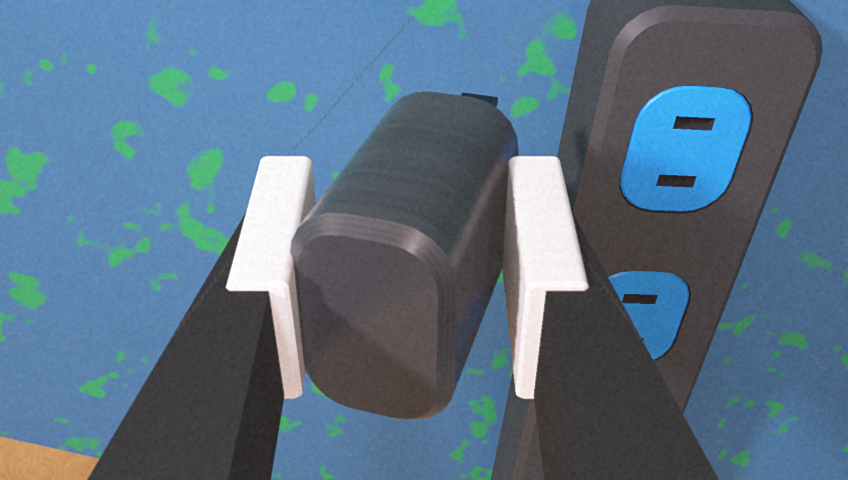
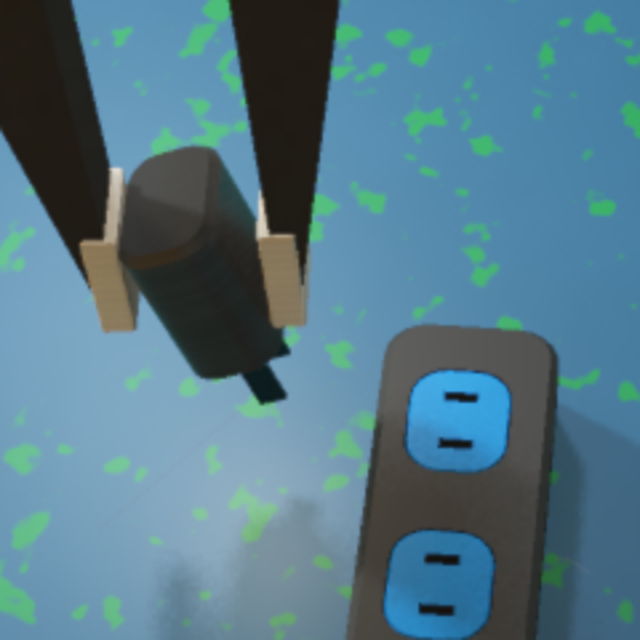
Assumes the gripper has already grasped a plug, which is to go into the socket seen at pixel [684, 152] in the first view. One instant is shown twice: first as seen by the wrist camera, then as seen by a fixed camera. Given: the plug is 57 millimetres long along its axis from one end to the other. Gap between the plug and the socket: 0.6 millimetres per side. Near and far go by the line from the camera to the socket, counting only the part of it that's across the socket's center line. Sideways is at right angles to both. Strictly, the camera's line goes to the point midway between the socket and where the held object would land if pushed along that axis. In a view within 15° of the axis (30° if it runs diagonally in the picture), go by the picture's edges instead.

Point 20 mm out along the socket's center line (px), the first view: (718, 214)
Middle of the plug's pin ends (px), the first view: (479, 130)
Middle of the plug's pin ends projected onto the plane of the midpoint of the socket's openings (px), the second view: (277, 390)
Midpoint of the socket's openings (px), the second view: (458, 420)
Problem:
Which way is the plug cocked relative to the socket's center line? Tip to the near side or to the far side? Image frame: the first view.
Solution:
Far side
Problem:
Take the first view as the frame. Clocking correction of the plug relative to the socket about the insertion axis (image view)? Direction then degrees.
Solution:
CW 5 deg
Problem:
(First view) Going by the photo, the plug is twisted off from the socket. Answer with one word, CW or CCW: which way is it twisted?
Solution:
CCW
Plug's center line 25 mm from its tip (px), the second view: (230, 304)
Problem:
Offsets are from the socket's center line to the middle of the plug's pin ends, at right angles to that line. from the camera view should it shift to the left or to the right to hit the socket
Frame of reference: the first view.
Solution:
to the right
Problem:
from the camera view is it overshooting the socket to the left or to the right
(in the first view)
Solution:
to the left
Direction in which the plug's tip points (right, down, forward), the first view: [0.29, -0.54, 0.79]
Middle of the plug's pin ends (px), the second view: (276, 378)
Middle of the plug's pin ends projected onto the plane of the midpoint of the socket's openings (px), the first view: (476, 119)
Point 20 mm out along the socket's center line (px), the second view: (458, 362)
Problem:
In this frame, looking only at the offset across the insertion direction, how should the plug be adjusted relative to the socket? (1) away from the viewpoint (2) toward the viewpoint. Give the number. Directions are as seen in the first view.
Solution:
1
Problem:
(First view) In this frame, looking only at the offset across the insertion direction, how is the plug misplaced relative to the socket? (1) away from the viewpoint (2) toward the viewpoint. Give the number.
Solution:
2
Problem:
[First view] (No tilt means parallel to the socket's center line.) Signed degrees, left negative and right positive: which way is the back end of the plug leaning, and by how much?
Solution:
-17°
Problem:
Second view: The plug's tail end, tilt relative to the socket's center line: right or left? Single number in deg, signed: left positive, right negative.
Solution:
19
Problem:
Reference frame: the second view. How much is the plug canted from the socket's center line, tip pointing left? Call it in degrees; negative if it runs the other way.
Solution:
-19
